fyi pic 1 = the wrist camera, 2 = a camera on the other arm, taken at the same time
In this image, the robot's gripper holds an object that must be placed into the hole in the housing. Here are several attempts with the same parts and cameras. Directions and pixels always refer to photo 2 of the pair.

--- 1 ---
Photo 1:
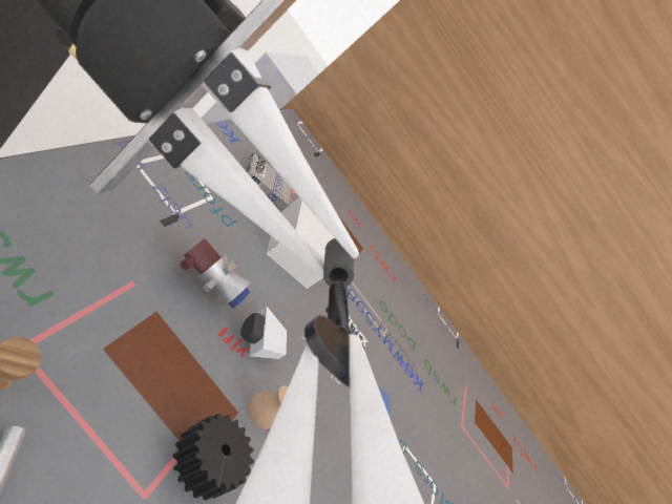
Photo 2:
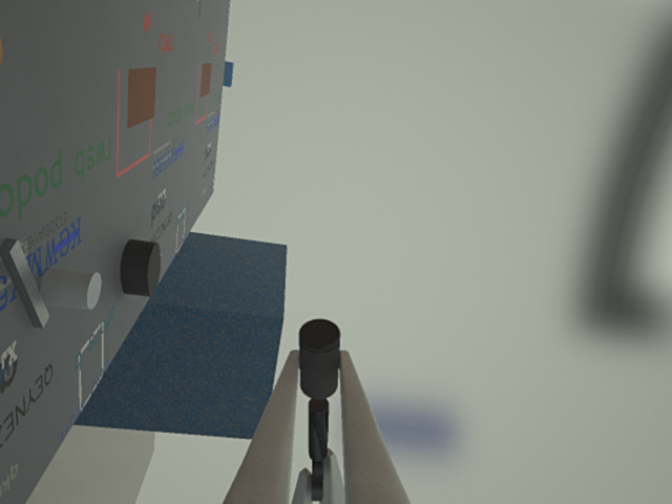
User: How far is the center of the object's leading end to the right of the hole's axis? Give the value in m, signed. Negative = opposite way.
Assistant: 0.000
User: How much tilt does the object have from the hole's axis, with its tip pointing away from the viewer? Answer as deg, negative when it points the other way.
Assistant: 0
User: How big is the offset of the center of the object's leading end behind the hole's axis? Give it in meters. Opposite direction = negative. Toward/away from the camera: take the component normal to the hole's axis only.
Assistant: 0.000
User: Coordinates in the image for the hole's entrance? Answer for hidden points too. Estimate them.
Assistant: [318, 384]
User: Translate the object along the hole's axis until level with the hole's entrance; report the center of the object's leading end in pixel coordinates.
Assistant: [318, 384]

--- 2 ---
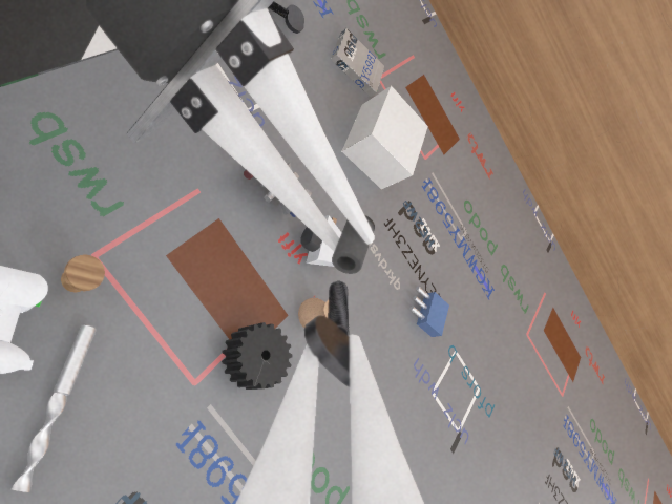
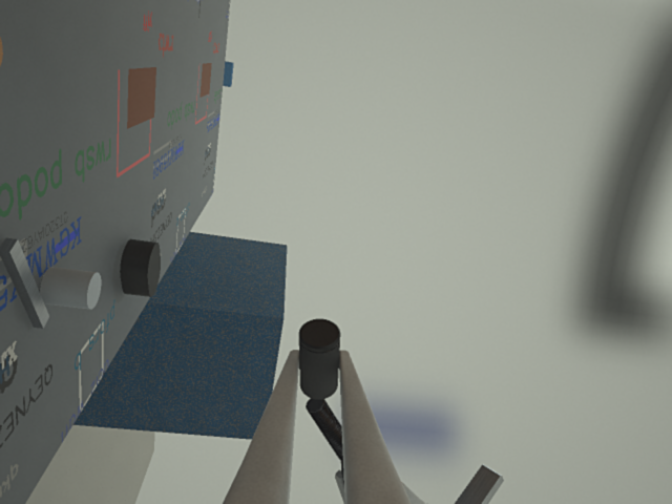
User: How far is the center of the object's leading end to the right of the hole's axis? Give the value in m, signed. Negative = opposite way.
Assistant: -0.001
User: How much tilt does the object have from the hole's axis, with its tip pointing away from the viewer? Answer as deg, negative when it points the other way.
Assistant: 4
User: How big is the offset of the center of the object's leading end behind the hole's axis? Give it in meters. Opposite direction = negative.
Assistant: 0.002
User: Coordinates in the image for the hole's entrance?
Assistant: [318, 384]
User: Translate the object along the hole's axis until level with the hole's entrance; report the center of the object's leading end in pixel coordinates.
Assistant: [314, 380]

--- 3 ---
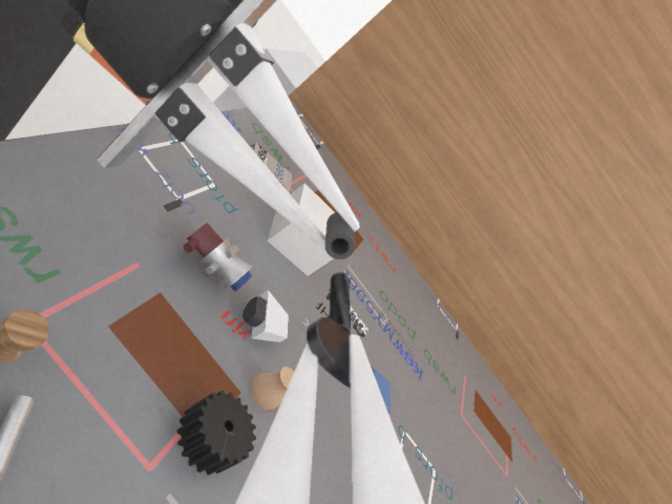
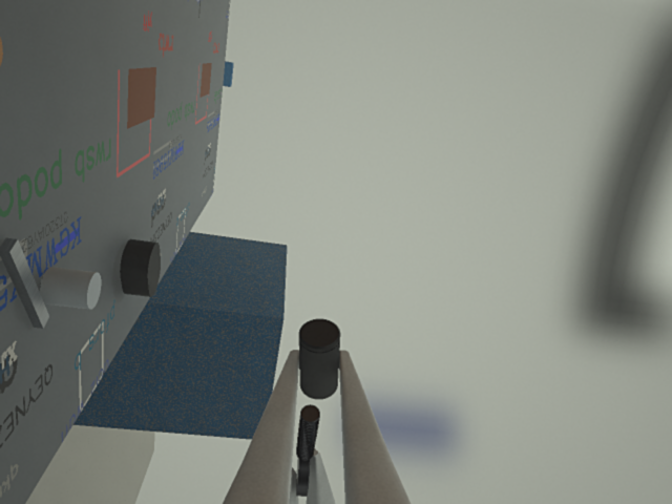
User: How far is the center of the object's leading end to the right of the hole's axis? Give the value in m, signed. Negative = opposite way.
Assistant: -0.003
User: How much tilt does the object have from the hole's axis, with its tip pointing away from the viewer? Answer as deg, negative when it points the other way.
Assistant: -5
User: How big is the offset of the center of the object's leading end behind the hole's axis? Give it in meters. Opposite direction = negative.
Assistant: 0.004
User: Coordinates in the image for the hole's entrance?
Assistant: [318, 384]
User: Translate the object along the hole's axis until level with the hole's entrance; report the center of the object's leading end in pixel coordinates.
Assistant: [310, 376]

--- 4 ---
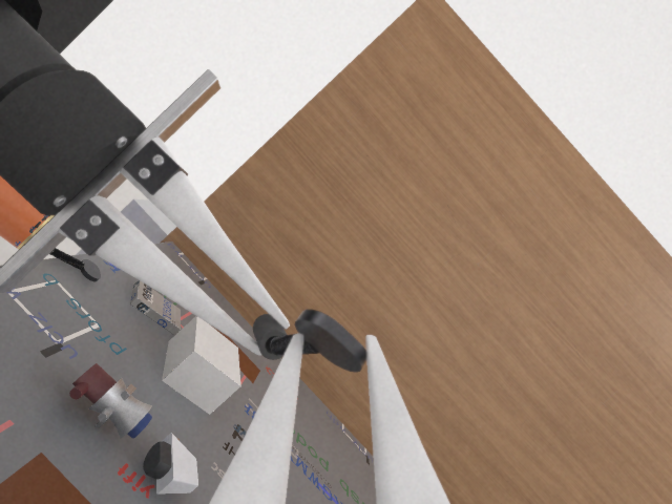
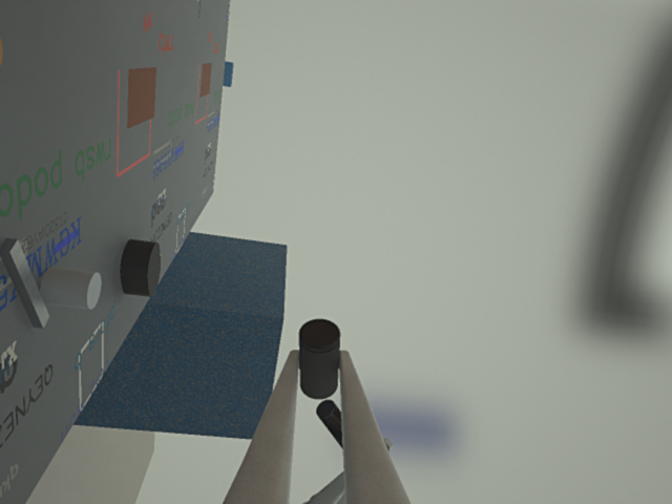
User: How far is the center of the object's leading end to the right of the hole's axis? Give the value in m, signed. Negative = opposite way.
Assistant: 0.002
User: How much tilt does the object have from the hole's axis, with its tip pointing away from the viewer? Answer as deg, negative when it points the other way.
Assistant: 1
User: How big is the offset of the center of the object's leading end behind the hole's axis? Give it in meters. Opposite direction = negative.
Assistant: -0.002
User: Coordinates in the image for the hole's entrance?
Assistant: [318, 384]
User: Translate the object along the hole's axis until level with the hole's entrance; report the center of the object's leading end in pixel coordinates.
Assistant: [325, 389]

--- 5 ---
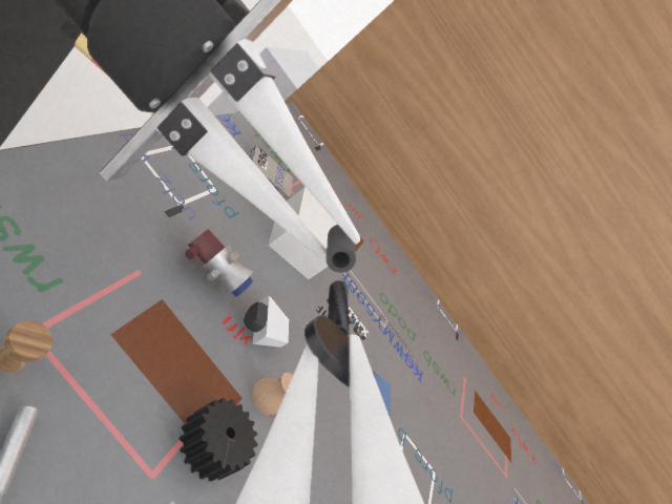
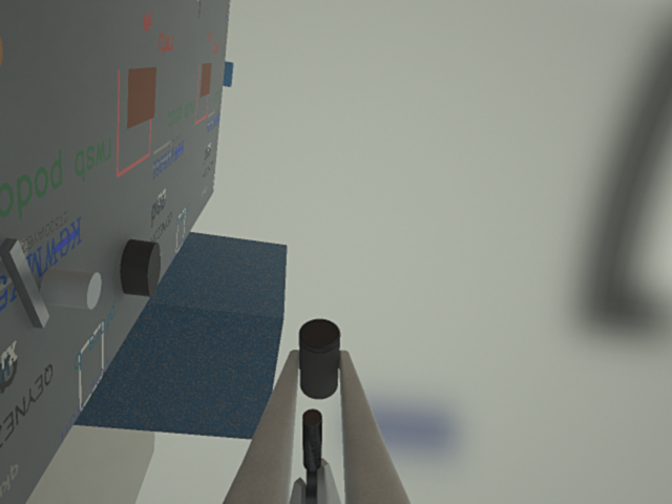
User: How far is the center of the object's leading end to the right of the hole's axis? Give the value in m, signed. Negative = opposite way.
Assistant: -0.002
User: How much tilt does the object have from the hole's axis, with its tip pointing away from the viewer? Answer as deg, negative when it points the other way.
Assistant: 0
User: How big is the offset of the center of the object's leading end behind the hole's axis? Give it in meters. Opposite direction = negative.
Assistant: 0.001
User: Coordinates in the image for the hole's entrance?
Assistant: [318, 384]
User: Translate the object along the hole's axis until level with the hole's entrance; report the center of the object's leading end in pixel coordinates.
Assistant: [312, 381]
